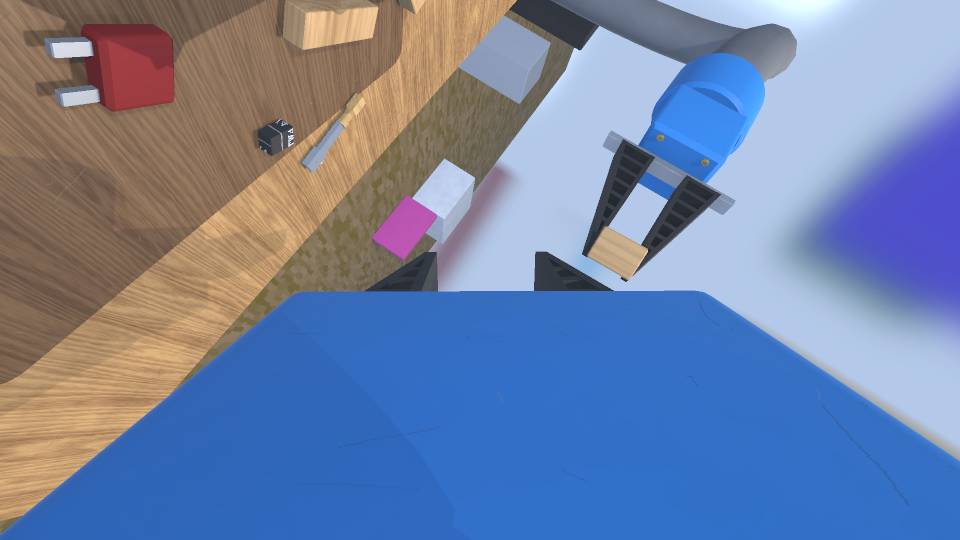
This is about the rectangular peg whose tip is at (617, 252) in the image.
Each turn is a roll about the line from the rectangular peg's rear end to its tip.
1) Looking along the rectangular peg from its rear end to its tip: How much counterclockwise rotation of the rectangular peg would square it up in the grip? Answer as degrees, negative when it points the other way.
2
